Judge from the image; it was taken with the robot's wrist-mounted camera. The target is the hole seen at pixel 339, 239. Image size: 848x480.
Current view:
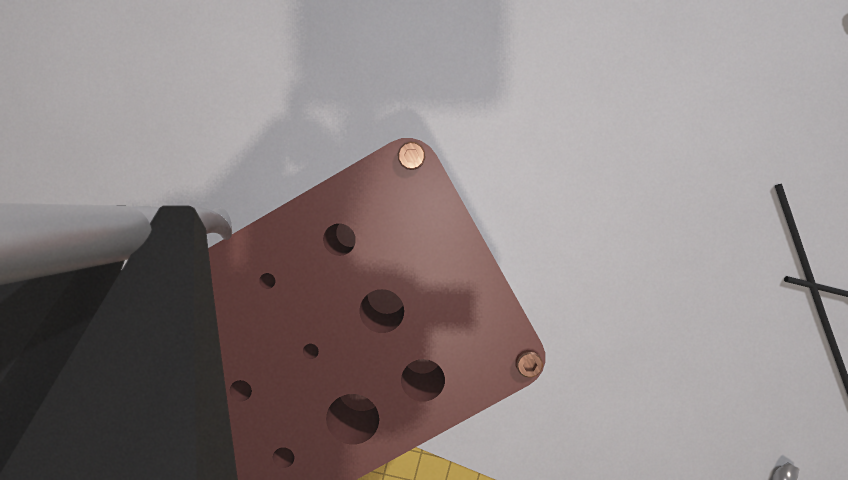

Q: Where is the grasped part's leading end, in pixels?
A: (223, 223)

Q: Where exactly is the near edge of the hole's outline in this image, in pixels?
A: (354, 234)

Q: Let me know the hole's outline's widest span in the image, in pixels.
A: 33

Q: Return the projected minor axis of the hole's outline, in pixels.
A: 32

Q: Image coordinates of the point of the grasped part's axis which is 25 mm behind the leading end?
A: (177, 227)

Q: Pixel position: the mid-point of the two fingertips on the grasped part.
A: (150, 213)

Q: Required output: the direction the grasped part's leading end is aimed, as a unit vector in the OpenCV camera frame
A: [-0.10, -0.06, 0.99]

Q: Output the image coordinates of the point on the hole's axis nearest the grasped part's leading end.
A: (330, 245)

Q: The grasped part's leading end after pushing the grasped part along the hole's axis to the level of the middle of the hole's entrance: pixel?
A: (243, 220)

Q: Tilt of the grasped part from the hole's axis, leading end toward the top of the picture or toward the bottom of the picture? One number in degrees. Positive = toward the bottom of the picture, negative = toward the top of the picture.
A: 1

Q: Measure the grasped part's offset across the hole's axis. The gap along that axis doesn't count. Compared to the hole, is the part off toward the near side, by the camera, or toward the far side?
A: Toward the far side, 21.3 mm.

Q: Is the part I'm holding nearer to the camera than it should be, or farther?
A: It's farther than it should be.

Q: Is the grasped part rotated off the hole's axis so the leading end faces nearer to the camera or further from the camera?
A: Further
